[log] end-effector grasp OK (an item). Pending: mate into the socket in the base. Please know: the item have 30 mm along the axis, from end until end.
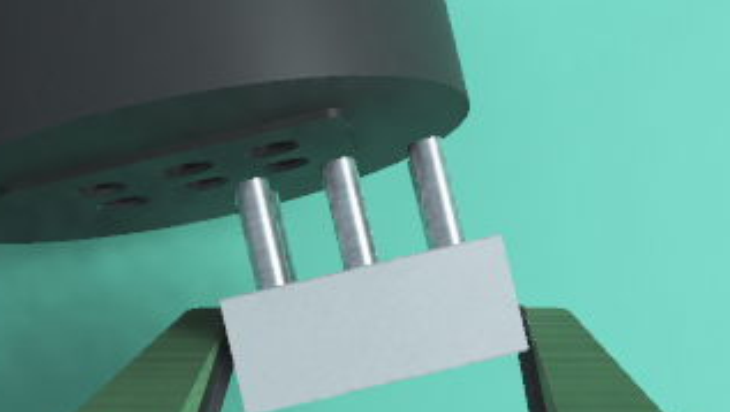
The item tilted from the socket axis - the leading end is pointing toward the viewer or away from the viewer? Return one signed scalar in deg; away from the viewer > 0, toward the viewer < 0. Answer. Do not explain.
-1
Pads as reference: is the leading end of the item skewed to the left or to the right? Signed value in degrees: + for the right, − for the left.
-13
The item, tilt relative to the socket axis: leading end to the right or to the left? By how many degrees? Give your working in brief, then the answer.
Leading end at [339, 169]
30 mm back along its center line: [388, 379]
If it were straight, that would be at [388, 379]
The difference has a component of 0.4 px to the right
At about 7.22 px/mm, that's 0.4 / 7.22 = 0.1 mm
Its back end leans asin(0.1 / 30) = 0° that way
Final answer: 0 deg
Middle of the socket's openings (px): [195, 177]
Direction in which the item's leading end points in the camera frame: [-0.23, -0.97, 0.04]
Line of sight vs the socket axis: 78 deg
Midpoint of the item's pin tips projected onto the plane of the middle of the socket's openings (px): [334, 145]
